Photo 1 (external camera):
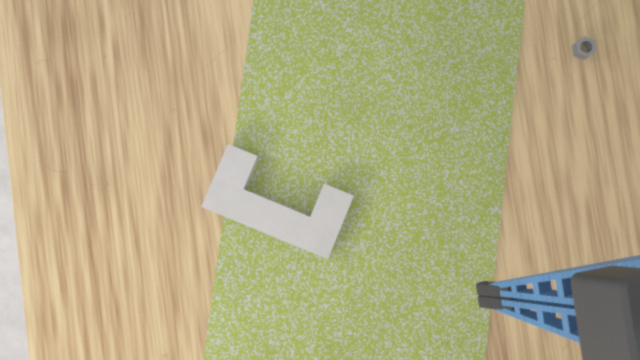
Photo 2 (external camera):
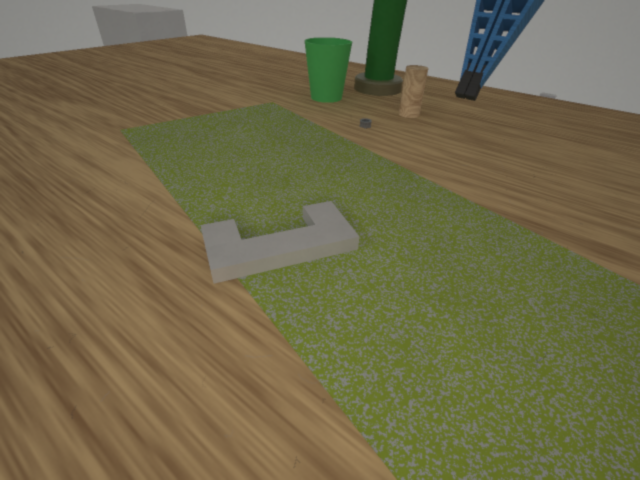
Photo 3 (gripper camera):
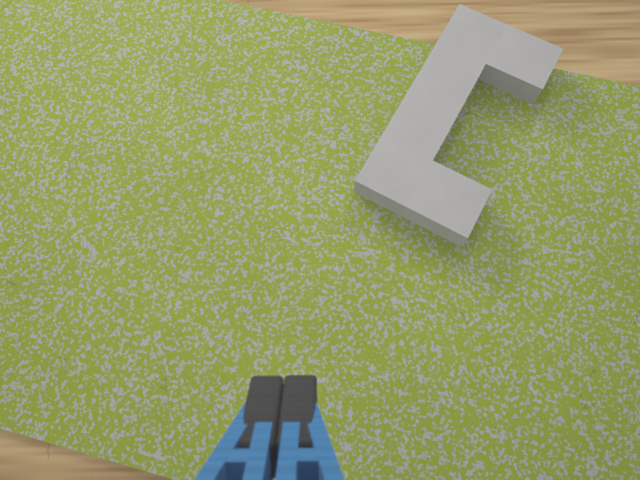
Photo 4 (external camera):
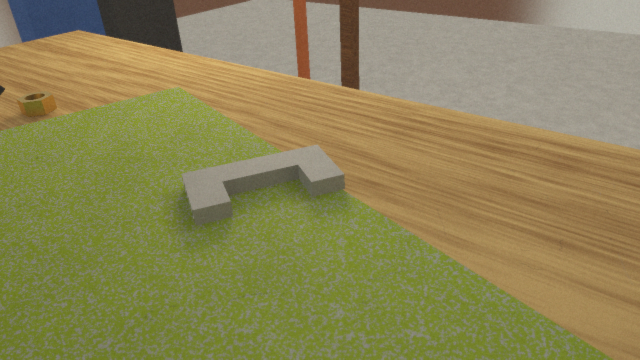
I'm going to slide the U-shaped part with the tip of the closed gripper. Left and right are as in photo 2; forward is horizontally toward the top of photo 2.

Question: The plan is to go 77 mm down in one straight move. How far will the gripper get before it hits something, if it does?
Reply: All the way
